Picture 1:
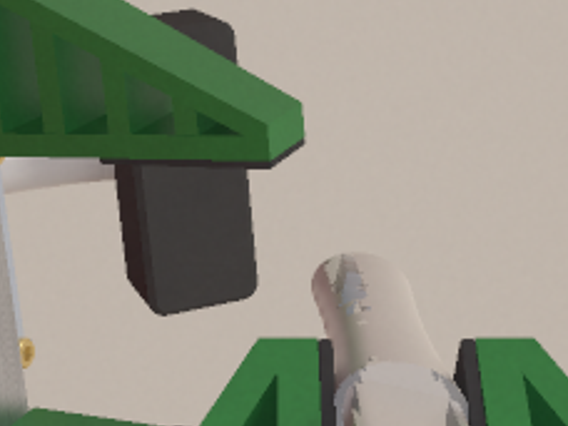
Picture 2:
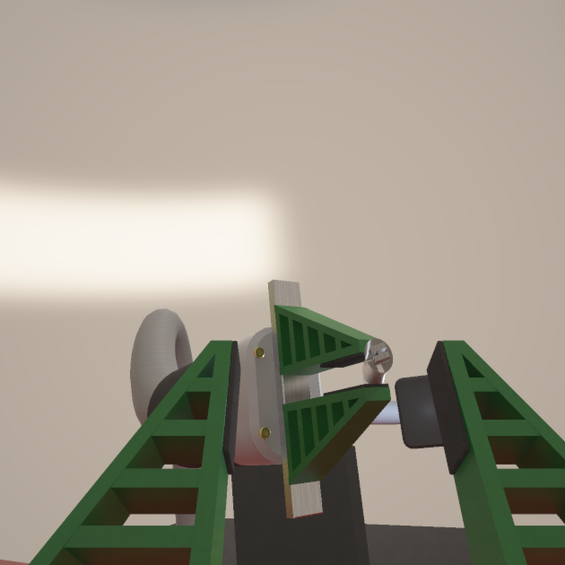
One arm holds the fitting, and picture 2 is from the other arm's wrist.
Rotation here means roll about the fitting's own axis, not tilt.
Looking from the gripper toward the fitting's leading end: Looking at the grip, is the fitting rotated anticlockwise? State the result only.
No

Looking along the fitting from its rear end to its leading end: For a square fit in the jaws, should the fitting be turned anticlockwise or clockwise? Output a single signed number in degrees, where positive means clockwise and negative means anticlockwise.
-13

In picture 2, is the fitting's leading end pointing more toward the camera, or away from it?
Toward
